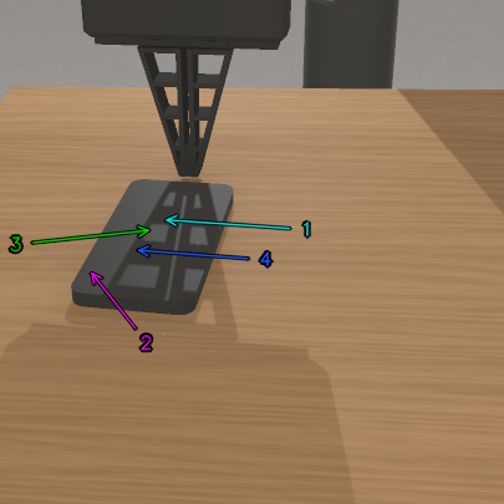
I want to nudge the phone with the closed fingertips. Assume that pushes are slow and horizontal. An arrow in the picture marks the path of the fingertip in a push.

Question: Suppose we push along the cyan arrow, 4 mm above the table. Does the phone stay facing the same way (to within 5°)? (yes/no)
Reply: no
